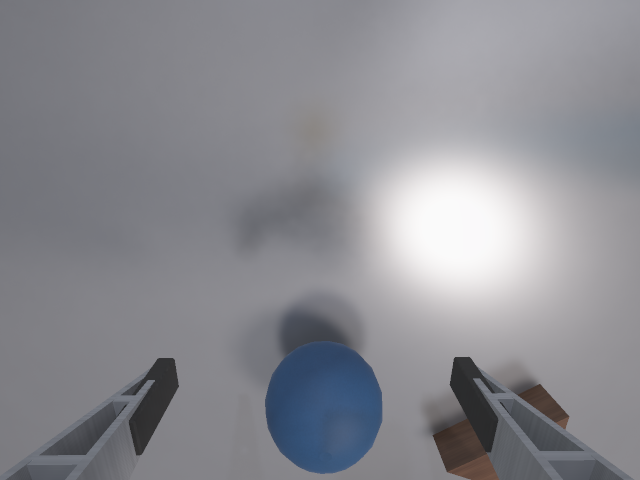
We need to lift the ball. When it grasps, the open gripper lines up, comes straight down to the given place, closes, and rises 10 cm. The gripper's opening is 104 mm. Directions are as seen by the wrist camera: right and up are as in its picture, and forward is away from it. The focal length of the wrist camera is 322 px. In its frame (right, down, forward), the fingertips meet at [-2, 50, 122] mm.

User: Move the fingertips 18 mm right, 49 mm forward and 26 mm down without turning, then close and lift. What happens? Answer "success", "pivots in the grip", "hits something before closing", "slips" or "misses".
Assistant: success
